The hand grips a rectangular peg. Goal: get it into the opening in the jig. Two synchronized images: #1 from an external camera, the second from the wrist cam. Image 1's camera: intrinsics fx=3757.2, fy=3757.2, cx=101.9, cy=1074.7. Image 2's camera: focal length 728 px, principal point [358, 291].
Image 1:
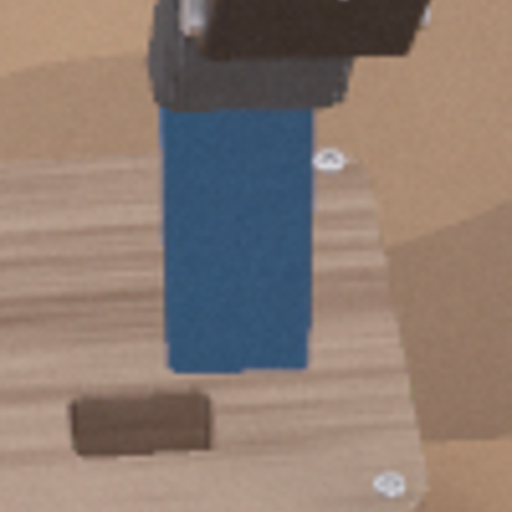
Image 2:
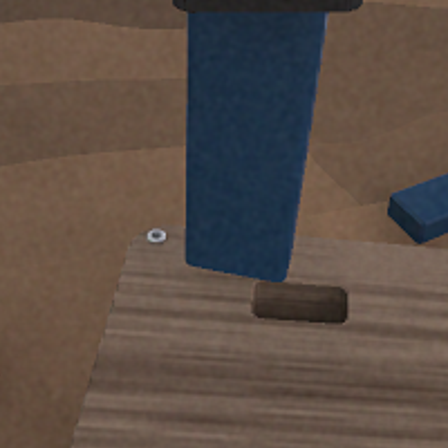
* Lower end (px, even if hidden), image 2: [239, 260]
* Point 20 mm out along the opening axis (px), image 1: [146, 318]
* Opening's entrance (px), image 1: [143, 423]
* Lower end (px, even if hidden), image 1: [237, 349]
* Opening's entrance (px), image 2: [300, 300]
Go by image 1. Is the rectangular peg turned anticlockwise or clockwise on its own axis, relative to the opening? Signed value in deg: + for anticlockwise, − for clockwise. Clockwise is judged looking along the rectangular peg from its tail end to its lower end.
-7
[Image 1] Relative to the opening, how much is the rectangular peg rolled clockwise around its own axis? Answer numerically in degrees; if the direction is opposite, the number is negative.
7
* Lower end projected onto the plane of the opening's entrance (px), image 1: [234, 408]
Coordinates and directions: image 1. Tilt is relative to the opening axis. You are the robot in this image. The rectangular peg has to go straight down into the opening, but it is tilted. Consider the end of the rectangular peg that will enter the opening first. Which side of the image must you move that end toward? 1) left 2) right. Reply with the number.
1
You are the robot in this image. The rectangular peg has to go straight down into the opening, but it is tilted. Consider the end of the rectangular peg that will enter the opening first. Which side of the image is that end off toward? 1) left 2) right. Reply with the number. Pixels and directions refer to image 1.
2
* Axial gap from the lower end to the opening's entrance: 11.4 mm
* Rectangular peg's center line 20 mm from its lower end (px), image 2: [246, 176]
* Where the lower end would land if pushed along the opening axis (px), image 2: [238, 300]
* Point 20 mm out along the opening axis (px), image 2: [308, 227]
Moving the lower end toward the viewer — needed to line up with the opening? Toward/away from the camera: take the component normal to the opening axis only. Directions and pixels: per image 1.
Yes
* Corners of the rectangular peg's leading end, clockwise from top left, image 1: [174, 327], [301, 326], [301, 371], [174, 372]
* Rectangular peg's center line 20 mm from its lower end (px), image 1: [237, 241]
